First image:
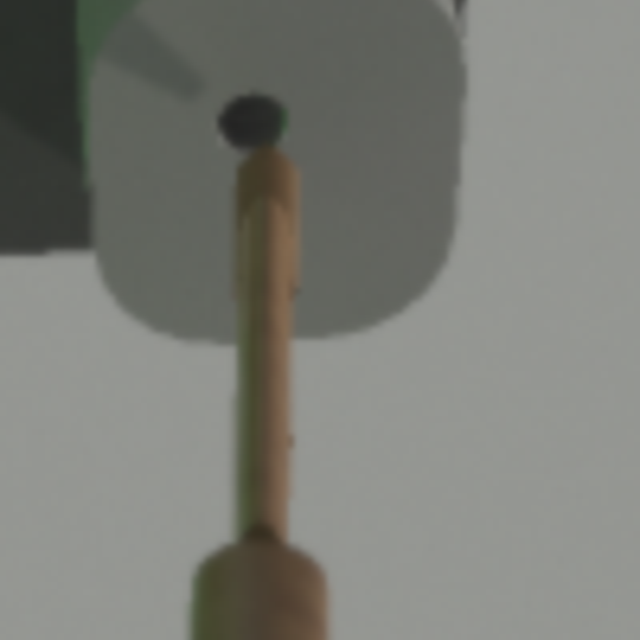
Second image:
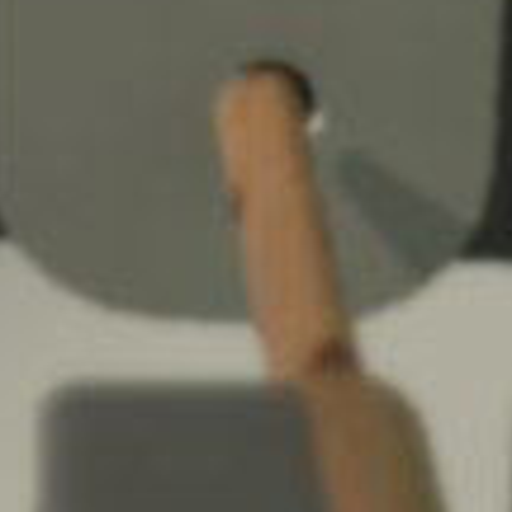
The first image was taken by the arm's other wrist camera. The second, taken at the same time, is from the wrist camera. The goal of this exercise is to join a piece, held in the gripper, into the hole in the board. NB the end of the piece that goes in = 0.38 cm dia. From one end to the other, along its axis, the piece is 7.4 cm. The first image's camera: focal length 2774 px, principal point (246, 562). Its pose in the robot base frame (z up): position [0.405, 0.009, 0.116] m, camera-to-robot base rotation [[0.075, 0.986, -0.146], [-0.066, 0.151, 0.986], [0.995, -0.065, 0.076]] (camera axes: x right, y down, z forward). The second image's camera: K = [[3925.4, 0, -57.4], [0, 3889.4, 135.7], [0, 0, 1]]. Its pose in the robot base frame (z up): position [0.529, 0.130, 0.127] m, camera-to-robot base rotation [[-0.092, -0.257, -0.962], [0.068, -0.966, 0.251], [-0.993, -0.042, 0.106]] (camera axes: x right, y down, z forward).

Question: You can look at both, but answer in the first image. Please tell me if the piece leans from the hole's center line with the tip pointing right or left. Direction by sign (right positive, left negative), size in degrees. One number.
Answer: 7
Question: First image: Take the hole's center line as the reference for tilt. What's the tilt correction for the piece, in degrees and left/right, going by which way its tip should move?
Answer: 7° left
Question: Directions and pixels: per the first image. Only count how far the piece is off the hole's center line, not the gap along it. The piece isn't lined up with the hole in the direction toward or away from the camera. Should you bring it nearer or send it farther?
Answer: Nearer
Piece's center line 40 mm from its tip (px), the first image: (259, 614)
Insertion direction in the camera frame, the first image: [-0.10, -0.70, 0.71]
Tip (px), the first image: (266, 157)
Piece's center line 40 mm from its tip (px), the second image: (336, 480)
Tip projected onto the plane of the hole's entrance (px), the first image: (263, 140)
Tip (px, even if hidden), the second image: (255, 95)
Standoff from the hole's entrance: 2 mm
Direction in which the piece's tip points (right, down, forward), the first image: [0.01, -0.71, 0.70]
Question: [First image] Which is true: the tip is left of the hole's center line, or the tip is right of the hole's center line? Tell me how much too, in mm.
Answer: Right, 1 mm
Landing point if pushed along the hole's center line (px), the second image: (256, 80)
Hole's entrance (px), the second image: (271, 106)
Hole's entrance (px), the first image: (252, 124)
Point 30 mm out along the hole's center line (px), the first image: (306, 439)
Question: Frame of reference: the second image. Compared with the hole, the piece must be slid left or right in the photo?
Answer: Right
